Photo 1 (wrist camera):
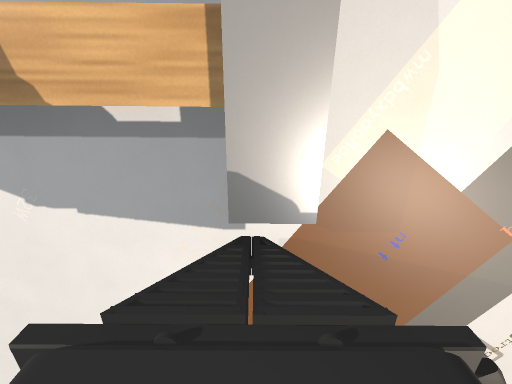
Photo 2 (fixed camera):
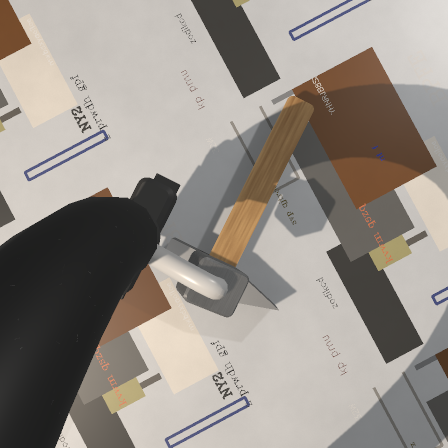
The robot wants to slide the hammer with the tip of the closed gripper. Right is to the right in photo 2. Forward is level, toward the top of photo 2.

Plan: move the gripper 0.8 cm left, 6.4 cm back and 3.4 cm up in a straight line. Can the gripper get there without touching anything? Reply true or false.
true
